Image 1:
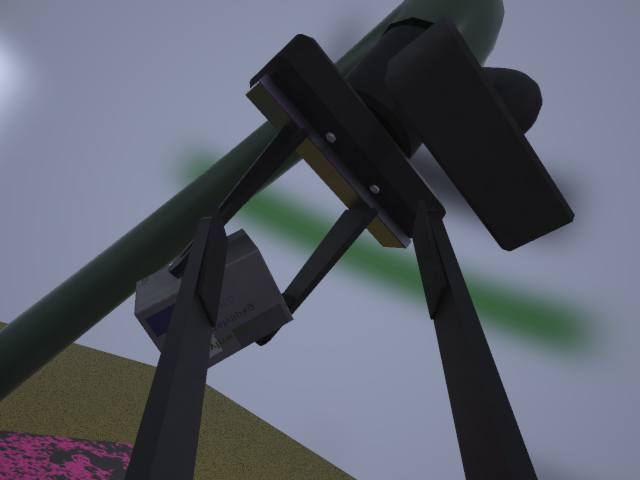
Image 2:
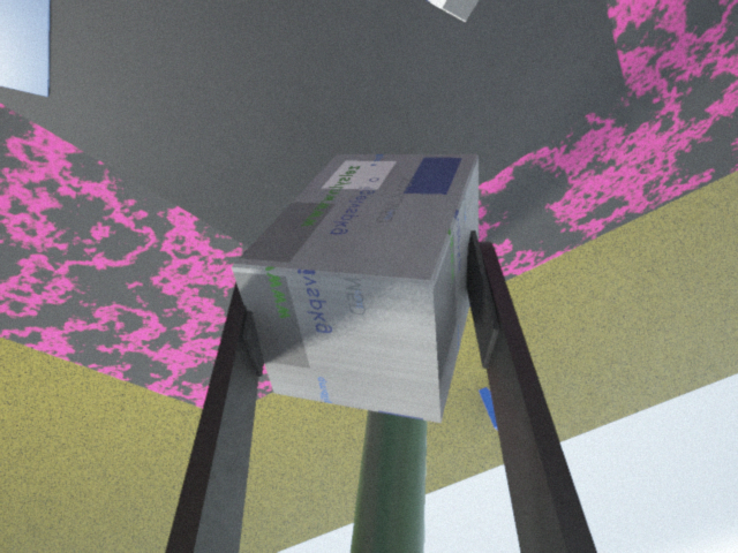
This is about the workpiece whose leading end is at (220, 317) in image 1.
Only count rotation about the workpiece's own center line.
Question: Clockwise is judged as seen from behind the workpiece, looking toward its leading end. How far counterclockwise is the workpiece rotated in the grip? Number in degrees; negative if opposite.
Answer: +19
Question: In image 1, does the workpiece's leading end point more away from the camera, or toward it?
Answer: Toward
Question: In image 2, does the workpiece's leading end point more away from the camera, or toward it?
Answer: Toward
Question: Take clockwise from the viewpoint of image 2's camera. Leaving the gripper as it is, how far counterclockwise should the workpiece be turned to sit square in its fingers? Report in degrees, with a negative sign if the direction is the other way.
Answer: +19
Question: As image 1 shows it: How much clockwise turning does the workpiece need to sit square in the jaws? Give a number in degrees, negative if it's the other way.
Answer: -19
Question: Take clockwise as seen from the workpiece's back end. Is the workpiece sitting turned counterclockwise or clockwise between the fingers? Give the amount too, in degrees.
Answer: 19° counterclockwise
